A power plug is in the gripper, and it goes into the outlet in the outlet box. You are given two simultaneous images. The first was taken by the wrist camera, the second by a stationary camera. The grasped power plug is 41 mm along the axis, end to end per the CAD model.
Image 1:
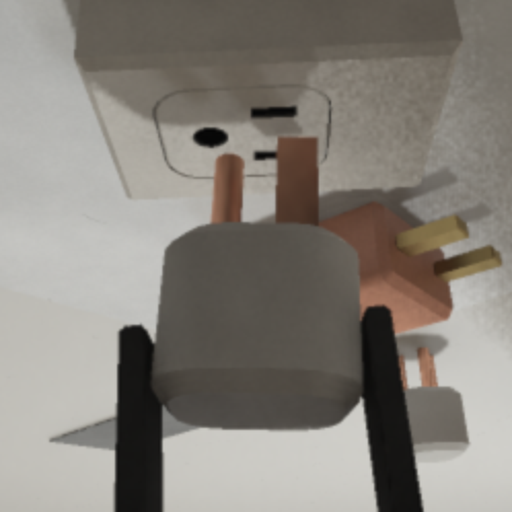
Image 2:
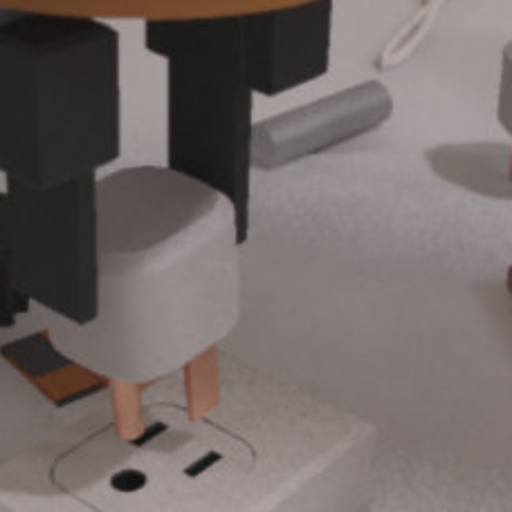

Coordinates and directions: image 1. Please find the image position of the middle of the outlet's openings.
[244, 136]
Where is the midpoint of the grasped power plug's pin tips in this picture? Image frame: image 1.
[265, 159]
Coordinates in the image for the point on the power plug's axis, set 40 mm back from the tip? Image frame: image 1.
[257, 405]
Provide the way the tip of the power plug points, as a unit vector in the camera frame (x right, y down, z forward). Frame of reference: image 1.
[0.02, -0.87, 0.49]
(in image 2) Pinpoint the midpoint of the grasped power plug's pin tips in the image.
[155, 414]
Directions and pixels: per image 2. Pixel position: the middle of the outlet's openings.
[154, 463]
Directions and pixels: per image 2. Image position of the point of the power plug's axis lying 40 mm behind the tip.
[135, 212]
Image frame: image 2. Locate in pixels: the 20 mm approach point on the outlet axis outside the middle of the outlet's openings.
[150, 365]
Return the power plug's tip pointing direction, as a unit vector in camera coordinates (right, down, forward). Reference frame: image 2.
[-0.01, 0.85, 0.53]
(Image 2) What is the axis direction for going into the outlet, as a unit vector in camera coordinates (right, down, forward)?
[-0.05, 0.87, 0.48]
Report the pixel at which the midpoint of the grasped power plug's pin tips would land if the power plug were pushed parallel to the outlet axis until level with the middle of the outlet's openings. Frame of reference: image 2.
[156, 446]
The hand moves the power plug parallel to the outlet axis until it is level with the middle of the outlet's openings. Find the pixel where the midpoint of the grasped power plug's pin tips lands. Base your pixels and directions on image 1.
[264, 125]
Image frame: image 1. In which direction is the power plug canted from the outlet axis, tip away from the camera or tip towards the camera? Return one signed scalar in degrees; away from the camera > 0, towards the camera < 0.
0
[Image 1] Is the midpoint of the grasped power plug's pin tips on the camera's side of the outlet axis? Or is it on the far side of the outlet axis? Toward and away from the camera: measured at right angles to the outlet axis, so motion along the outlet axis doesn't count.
camera's side
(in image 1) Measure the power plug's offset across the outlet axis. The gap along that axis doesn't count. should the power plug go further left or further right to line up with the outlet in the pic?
further left
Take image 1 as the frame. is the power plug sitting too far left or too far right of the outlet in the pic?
too far right
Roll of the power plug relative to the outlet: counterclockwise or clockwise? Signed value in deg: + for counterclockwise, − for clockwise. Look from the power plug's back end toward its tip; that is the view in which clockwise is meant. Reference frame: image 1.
0
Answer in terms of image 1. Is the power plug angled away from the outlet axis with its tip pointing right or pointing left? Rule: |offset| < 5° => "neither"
neither
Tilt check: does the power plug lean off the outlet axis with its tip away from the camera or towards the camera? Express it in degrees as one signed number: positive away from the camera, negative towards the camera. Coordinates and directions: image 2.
+3
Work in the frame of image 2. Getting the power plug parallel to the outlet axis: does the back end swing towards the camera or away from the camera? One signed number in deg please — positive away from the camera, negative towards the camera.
+3
